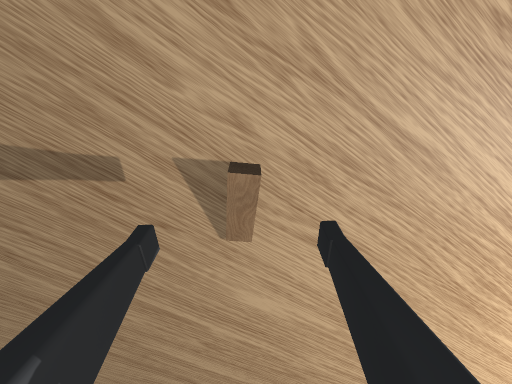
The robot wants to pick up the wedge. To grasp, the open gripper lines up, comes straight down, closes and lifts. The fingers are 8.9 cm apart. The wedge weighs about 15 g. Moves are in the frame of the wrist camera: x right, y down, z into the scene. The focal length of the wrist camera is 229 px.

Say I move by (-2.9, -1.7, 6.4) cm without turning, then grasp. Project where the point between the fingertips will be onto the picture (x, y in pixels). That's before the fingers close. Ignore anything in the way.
(208, 200)

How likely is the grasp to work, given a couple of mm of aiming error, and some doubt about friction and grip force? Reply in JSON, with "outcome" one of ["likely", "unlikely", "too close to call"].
{"outcome": "likely"}
